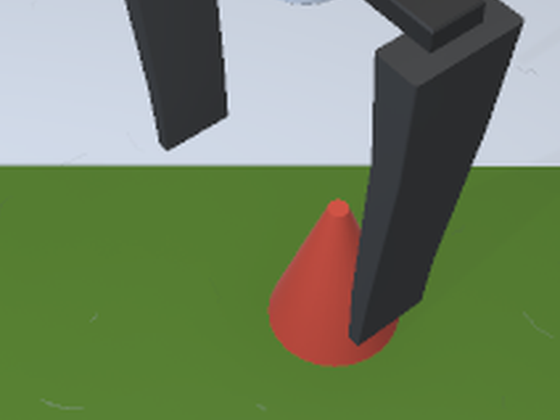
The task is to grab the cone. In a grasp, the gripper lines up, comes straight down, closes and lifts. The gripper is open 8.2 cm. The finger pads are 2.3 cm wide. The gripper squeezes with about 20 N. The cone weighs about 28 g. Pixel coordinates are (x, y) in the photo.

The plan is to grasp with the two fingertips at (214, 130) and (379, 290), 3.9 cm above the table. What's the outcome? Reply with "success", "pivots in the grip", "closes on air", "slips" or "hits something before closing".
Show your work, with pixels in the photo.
Way in: clear.
The fingers overlap it by 1.6 cm from their tips.
Width at the pads: 1.6 cm
Once gripped, the pads press on it about 20° from head-on.
Weight: about 28 g
Center of mass: (335, 282), 0.0 cm horizontally from the middle of where it's gripped
The pads can hold that.
Answer: success
